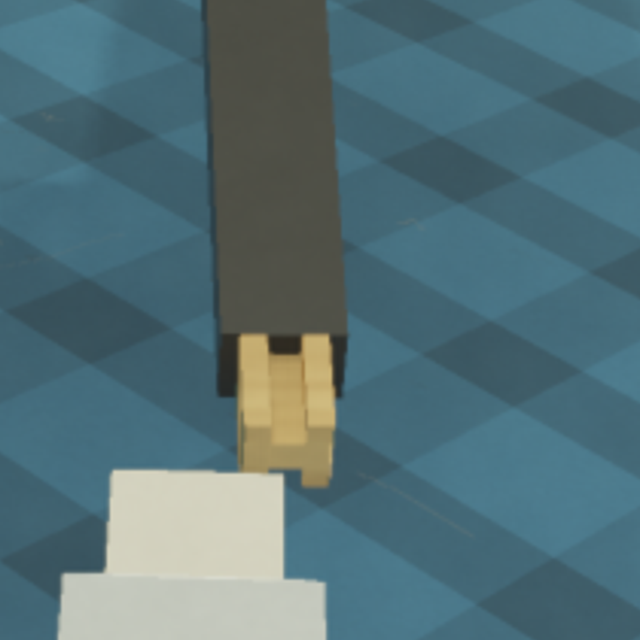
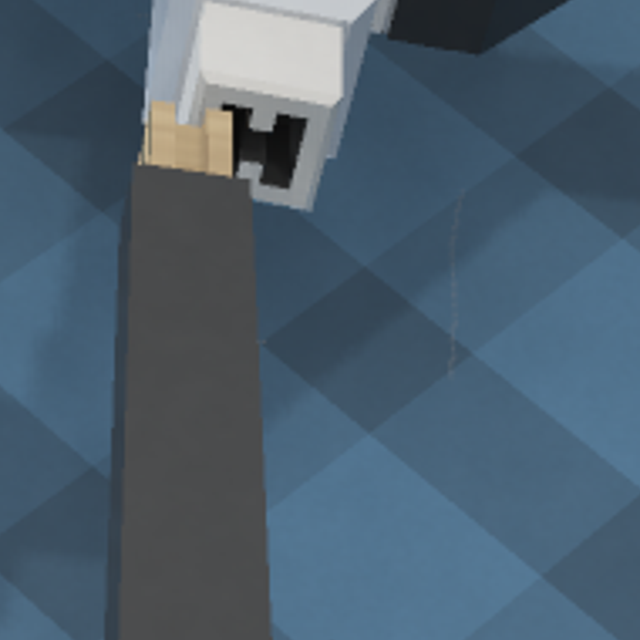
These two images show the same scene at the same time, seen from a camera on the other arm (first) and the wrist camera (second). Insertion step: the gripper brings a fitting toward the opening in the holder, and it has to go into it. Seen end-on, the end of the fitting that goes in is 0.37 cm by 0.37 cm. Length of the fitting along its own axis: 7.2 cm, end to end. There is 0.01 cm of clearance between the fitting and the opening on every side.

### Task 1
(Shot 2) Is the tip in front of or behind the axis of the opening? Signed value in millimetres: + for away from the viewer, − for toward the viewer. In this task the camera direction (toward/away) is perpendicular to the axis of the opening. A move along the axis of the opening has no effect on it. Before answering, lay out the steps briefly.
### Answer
Shot 2: tip at (184, 137), opening at (256, 146)
Shot 1: tip at (286, 456), opening at (196, 522)
Let g be the gap along the axis, d the offset away from shot 2's camera, and s the offset to the right in shot 2
s ≈ -3.3 mm
In shot 2 it looks -0.3 mm out along the axis: 0.57 g + 0.82 d + 0.02 s = -0.3
In shot 1 it looks 2.8 mm out along the axis: 0.73 g - 0.67 d + 0.1 s = 2.8
Solving: g = 2.5 mm, d = -2.0 mm
Final answer: -2.0
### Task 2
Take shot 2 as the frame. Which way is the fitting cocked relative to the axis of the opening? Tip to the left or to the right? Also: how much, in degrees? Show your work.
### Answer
Tip at (184, 137)
30 mm back along its center line: (186, 583)
If it were straight, that would be at (155, 582)
The difference has a component of 31.1 px to the right
At about 25.9 px/mm, that's 31.1 / 25.9 = 1.2 mm
Its tail end leans asin(1.2 / 30) = 2° that way, so its tip points to the left
Final answer: left, 2 deg
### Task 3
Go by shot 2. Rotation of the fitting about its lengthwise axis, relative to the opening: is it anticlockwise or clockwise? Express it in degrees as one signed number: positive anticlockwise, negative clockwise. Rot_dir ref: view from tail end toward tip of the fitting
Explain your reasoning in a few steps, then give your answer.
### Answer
Across its tip, its midline runs from (144, 131) to (224, 143)
Matched to the opening, that would run from (144, 131) to (224, 144)
So it's rolled about 1° anticlockwise
Final answer: 1
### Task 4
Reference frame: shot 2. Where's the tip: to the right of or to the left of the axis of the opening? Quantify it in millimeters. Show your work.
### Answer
Tip at (184, 137), opening at (256, 146)
Gap along the axis ≈ 2.5 mm
Pushed straight in, it lands at (186, 107)
Its miss has a component of 71.6 px to the left
Scale that way ≈ 21.55 px/mm
Offset = 71.6 / 21.55 = 3.3 mm
Final answer: left, 3.3 mm
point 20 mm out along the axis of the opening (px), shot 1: (206, 199)
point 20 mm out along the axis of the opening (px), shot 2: (246, 420)
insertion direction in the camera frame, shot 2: [0.02, -0.69, 0.73]
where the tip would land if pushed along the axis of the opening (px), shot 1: (286, 500)
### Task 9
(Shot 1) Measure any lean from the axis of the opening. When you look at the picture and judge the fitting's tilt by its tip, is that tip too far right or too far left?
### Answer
The tip is too far right.
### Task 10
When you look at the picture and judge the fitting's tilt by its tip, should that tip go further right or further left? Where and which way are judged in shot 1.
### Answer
The tip should go further left.
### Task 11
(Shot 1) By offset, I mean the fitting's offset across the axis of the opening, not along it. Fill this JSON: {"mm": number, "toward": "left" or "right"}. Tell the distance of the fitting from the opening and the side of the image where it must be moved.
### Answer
{"mm": 3.6, "toward": "left"}
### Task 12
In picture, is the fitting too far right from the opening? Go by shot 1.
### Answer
Yes
